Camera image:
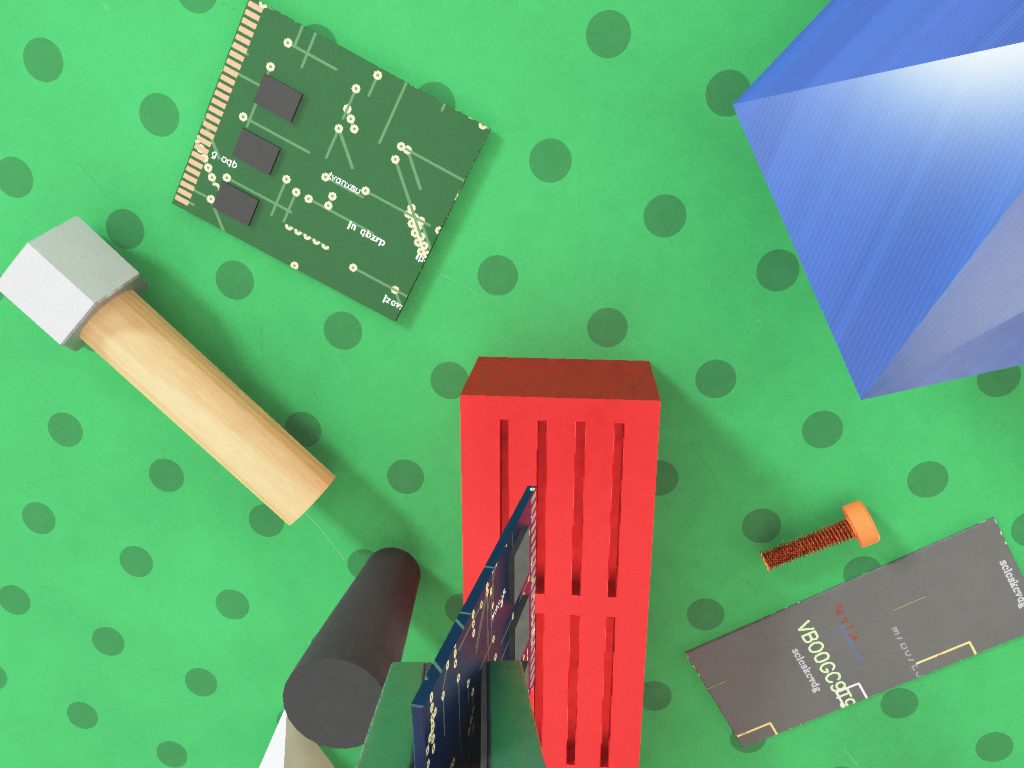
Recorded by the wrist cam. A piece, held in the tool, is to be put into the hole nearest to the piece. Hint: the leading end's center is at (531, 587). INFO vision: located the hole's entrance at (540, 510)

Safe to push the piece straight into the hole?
No. Tilt the piece's tail end 9° to the right and 3° nearer to the camera, pivoting on its leading end. Then push it straight in.
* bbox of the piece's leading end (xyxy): [527, 486, 536, 680]
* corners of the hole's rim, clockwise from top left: (537, 421), (546, 421), (543, 594), (535, 594)
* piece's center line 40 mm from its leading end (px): (471, 733)
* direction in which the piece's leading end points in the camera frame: [0.25, -0.32, 0.91]
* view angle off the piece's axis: 35°
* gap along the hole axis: 33.7 mm
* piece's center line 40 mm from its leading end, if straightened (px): (514, 731)
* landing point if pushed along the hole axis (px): (540, 510)
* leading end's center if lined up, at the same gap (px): (531, 587)
